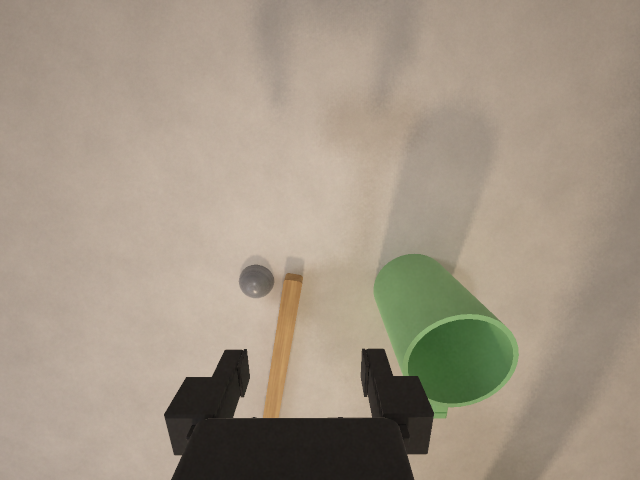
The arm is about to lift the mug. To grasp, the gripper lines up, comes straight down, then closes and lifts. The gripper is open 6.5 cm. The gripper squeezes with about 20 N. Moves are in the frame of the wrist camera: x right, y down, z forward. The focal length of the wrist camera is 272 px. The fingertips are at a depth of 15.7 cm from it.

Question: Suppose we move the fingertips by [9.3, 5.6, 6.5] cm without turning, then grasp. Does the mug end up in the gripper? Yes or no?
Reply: Yes

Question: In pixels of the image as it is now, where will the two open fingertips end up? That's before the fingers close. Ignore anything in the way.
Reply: [383, 395] and [462, 394]

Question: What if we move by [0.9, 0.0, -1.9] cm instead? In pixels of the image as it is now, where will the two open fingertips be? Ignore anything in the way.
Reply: [256, 379] and [383, 379]

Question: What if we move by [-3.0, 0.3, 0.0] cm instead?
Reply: [196, 368] and [308, 367]

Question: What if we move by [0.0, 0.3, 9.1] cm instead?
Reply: [274, 321] and [345, 320]

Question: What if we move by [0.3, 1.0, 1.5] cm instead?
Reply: [260, 368] and [363, 367]

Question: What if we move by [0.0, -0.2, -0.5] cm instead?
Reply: [246, 362] and [362, 361]

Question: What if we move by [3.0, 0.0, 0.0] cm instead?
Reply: [300, 363] and [412, 362]

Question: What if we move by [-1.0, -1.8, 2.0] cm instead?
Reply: [241, 321] and [341, 320]

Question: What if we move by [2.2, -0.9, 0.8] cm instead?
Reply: [288, 343] and [395, 342]
